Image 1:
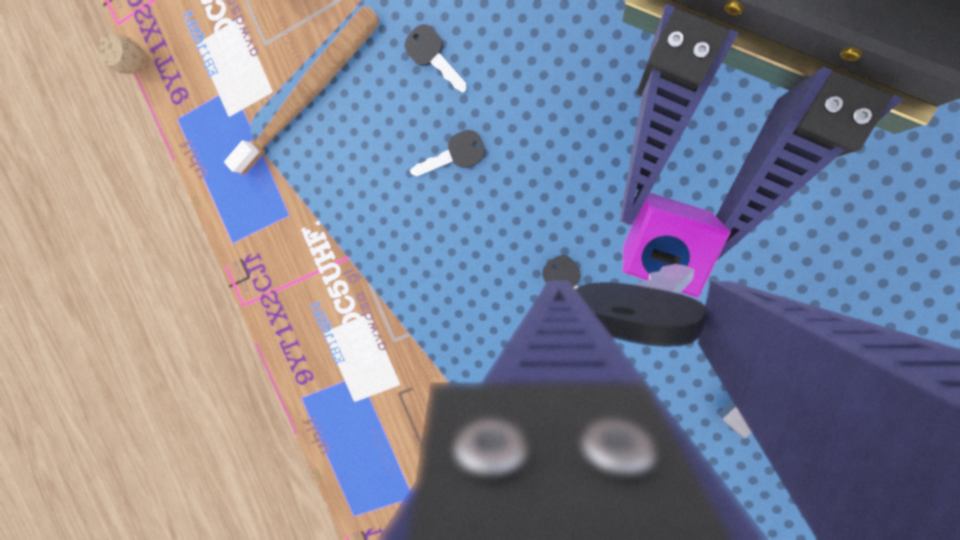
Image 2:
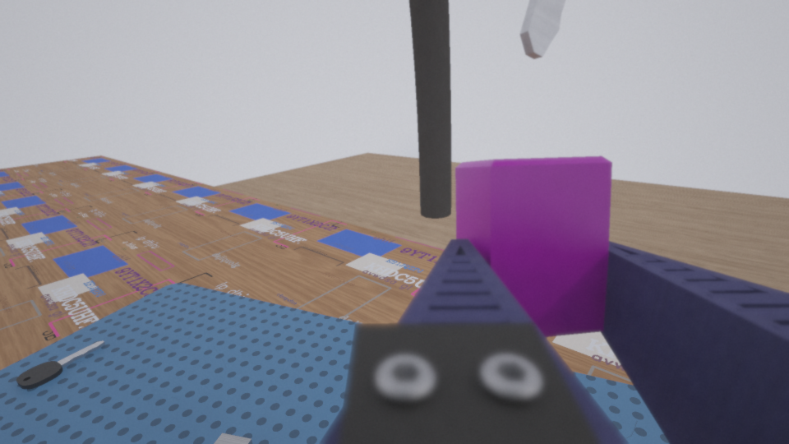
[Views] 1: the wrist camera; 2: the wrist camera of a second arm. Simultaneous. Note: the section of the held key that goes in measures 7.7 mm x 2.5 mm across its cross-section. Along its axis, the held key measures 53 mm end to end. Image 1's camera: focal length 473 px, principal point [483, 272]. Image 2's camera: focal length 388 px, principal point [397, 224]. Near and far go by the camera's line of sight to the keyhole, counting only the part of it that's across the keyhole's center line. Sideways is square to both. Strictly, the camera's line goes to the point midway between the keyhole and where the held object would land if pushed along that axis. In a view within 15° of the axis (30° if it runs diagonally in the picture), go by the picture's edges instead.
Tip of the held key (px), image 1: [679, 269]
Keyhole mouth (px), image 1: [665, 257]
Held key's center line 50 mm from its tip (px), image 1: [619, 322]
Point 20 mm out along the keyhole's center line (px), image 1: [671, 278]
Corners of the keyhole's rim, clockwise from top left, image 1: [653, 248], [681, 257], [677, 267], [649, 257]
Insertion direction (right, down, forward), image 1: [0.27, -0.30, 0.91]
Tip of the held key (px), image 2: [534, 55]
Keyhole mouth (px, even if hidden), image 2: [530, 159]
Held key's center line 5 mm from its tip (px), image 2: [541, 30]
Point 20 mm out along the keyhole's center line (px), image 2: [531, 60]
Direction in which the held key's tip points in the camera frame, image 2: [-0.27, 0.96, 0.09]
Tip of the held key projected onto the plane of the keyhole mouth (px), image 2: [532, 158]
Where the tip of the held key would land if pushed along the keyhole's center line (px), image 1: [672, 249]
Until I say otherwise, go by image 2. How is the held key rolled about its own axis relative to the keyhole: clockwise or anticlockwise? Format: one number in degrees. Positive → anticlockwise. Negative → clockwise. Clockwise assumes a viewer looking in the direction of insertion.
15
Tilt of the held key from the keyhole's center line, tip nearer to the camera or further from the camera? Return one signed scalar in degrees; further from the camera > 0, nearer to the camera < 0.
-8
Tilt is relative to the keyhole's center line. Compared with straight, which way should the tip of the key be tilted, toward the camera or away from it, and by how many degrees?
Away from the camera, 8°
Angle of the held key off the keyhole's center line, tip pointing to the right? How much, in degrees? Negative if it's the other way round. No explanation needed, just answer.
-15
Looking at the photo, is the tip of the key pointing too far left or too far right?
It's pointing too far left.
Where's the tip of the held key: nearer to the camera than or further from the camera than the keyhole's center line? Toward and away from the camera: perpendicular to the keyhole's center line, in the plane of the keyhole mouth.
Nearer
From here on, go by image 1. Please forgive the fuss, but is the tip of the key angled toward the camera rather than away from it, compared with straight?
No
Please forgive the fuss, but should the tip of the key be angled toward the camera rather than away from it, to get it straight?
Yes
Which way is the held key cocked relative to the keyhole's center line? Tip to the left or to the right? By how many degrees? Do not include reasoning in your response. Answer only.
Right, 14°
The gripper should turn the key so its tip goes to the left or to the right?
So the tip goes to the left.
